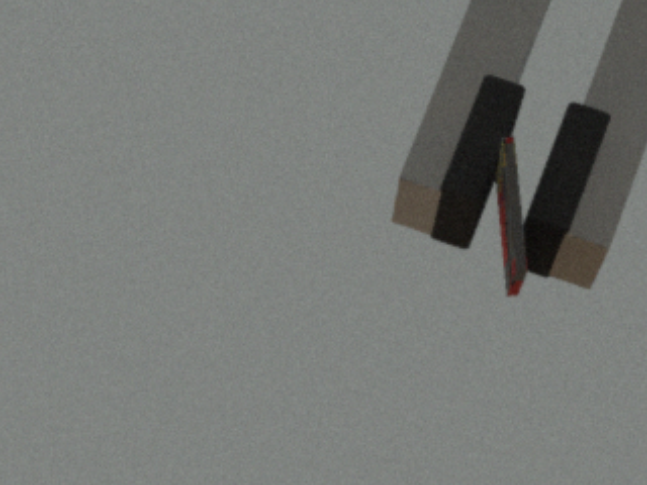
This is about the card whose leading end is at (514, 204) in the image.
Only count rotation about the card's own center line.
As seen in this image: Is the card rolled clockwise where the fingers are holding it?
No
